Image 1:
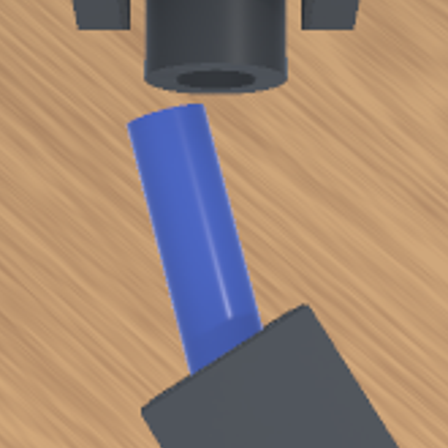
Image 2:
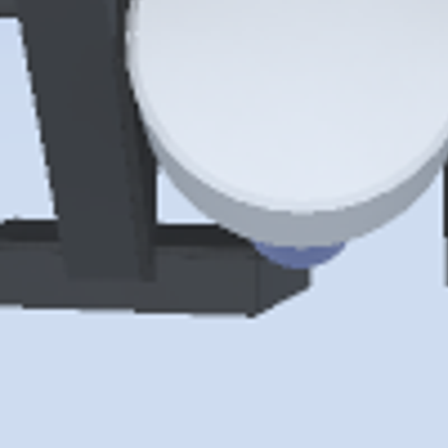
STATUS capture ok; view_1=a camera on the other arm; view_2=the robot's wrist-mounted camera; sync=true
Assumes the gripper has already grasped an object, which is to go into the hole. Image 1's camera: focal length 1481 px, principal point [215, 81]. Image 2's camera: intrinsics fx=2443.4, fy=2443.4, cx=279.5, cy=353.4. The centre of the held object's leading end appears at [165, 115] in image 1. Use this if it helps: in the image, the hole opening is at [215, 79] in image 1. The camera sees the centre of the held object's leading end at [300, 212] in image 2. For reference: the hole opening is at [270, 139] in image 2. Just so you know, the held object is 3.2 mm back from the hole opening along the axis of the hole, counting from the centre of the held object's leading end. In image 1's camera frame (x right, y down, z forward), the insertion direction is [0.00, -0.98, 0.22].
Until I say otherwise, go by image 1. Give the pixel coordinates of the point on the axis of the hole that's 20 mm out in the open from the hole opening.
[215, 279]
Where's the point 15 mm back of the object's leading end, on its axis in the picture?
[202, 259]
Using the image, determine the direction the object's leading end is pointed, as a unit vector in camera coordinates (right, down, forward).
[-0.26, -0.95, 0.17]
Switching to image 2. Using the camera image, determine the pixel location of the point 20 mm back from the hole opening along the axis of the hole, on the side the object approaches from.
[253, 157]
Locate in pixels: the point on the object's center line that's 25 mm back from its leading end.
[301, 146]
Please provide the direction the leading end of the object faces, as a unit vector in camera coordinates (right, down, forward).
[0.01, 0.11, 0.99]
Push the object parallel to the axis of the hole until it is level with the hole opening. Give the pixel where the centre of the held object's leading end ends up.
[302, 209]
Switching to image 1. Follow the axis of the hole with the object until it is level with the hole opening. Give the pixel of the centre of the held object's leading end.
[165, 84]
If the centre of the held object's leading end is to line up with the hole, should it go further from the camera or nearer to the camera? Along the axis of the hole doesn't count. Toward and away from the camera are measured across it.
nearer
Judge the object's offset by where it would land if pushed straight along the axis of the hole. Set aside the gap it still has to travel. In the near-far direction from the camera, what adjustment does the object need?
Move it nearer the camera.
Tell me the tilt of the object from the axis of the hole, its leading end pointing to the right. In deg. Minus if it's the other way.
-15
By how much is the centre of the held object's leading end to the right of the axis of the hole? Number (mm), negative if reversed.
-5.1
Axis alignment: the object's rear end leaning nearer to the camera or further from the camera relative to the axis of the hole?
further
